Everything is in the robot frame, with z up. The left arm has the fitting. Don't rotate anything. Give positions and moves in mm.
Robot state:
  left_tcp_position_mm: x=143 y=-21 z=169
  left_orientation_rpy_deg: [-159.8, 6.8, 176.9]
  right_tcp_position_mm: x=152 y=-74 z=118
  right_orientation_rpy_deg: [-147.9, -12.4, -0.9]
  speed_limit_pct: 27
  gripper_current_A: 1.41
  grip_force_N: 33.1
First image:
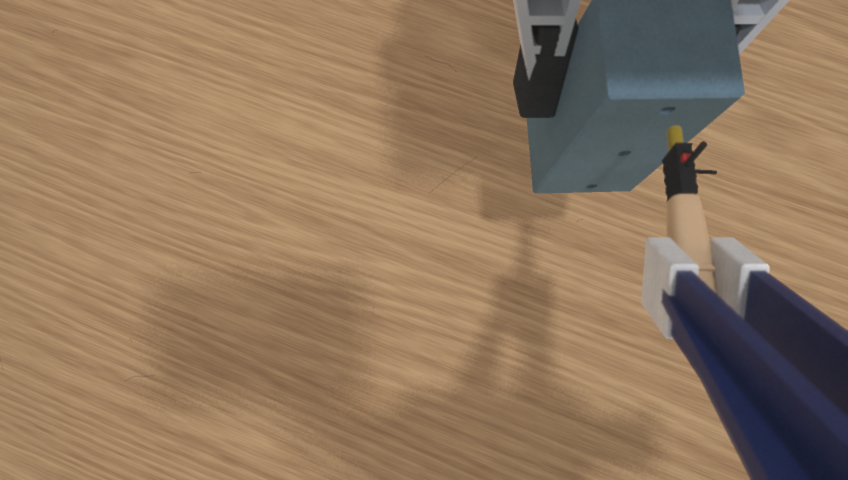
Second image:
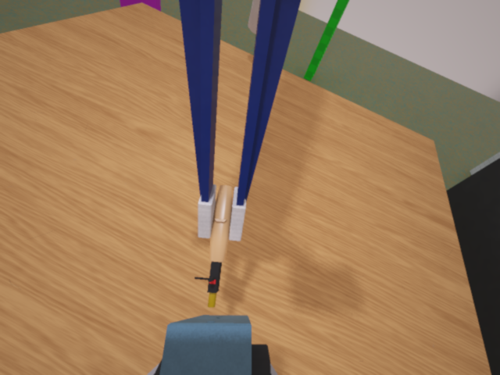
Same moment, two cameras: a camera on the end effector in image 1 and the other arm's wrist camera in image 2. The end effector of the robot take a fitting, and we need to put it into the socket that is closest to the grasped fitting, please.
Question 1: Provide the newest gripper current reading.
1.41 A

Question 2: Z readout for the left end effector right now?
169
